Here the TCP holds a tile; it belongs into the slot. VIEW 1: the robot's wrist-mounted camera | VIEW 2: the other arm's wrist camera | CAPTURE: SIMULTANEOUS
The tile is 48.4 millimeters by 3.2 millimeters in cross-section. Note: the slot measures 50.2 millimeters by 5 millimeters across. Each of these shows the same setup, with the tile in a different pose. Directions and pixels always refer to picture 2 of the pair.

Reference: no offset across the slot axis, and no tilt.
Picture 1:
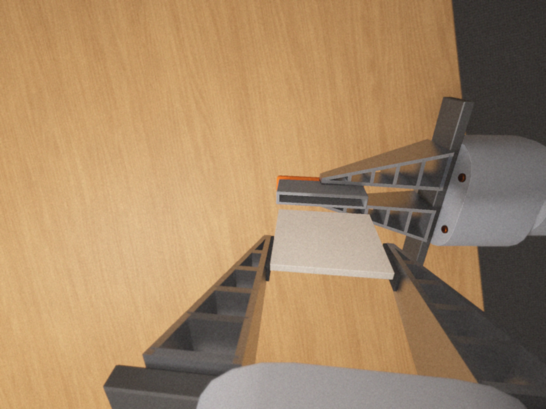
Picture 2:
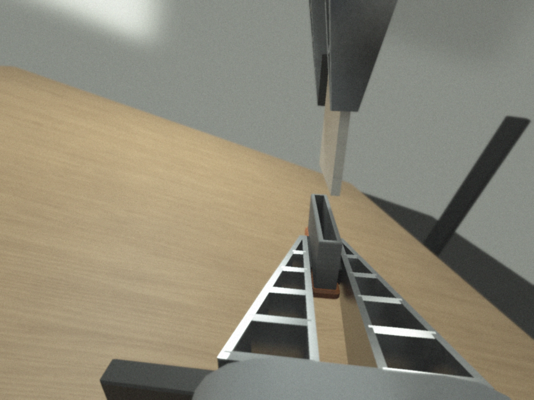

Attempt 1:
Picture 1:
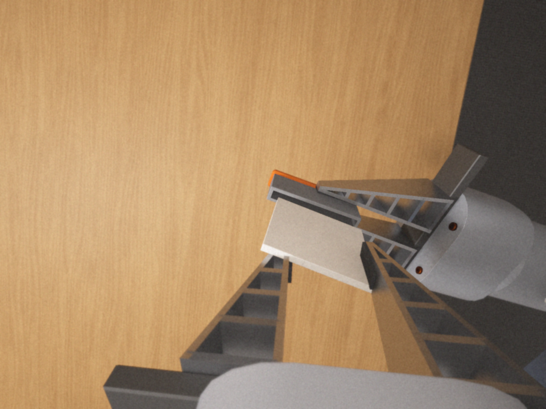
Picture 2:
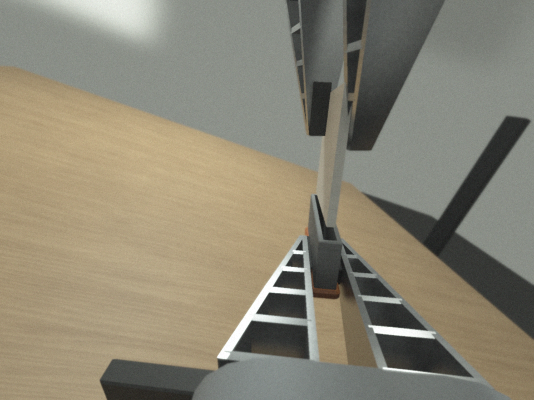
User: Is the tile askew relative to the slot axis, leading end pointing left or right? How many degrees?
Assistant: 1° left
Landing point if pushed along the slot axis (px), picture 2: (322, 215)

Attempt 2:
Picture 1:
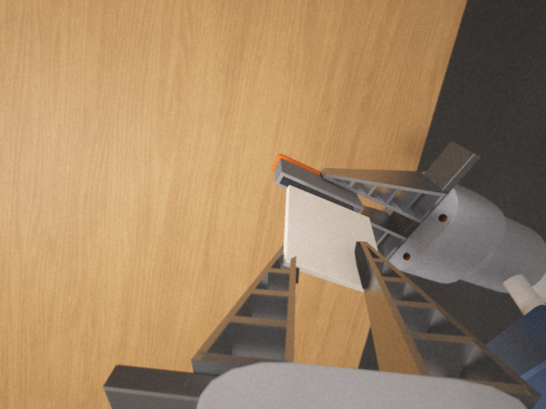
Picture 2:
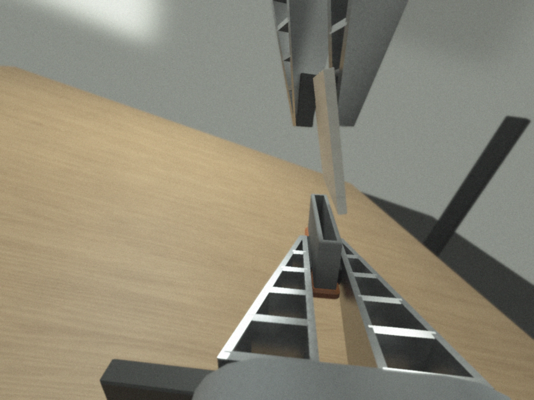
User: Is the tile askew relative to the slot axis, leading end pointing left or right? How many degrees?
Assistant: 12° right
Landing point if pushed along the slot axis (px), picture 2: (330, 214)
